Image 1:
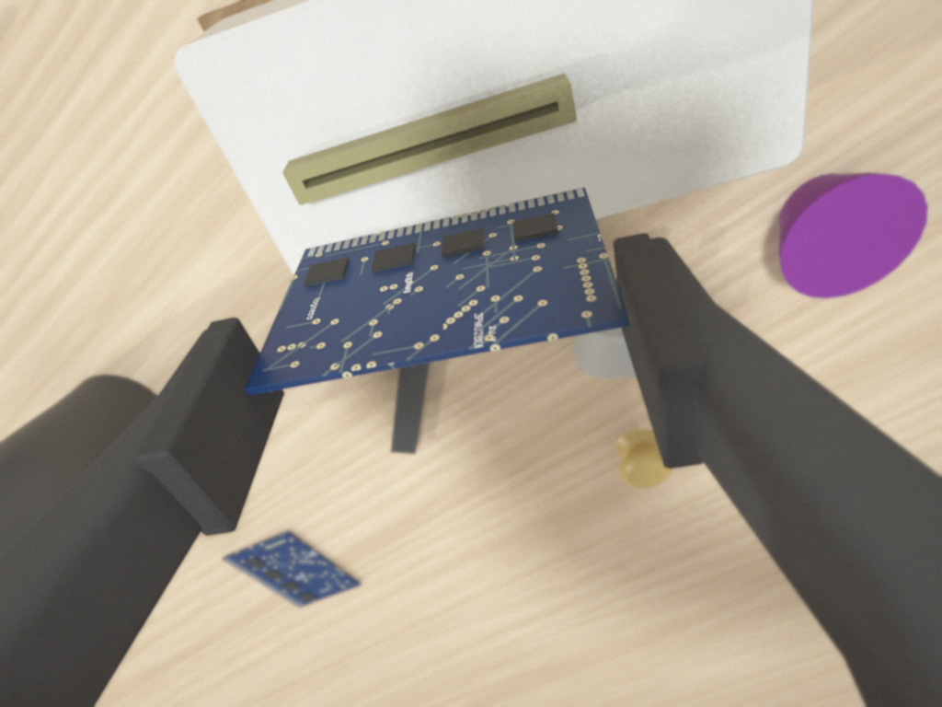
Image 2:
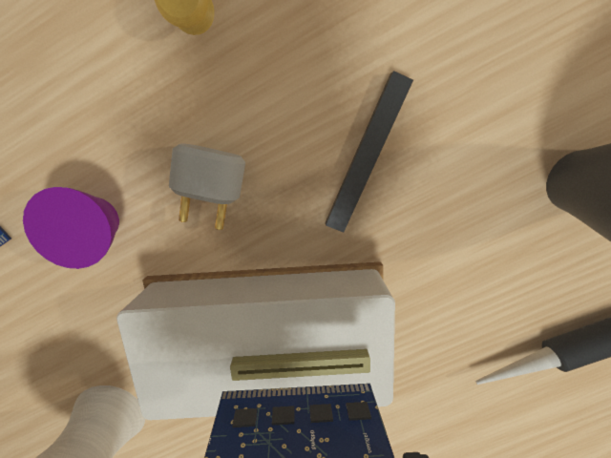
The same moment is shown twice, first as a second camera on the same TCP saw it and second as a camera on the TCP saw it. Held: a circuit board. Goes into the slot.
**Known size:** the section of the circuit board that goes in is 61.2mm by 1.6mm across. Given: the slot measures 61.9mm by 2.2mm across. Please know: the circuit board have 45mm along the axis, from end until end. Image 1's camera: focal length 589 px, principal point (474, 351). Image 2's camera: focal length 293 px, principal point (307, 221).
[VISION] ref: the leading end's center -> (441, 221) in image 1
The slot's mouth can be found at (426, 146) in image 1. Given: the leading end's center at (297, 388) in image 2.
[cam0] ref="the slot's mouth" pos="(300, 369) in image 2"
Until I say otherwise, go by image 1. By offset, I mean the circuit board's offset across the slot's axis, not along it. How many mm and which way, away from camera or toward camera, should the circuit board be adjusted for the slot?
8.3 mm toward the camera.
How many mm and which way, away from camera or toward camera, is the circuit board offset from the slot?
8.3 mm away from the camera.
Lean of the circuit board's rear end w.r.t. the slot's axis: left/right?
Left
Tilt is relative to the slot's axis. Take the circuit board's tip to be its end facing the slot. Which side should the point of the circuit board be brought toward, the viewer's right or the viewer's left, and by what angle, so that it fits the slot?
The viewer's left, 2.4°
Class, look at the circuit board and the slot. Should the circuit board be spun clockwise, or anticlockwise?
anticlockwise
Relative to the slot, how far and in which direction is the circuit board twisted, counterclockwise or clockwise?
It's twisted 2.8° clockwise.
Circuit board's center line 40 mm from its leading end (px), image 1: (429, 340)
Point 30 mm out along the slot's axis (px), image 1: (423, 204)
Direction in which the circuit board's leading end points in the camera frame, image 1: [0.00, -0.64, 0.77]
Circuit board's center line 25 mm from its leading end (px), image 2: (298, 449)
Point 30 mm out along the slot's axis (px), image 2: (299, 426)
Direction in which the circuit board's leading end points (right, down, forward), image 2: [-0.06, -0.26, 0.96]
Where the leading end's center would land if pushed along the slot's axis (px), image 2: (298, 353)
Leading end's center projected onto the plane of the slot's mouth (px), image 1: (441, 181)
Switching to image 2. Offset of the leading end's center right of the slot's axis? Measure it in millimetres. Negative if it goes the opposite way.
-1.3
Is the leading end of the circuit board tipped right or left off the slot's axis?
Left
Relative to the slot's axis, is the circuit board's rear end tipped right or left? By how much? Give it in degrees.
Right, 2.5 degrees
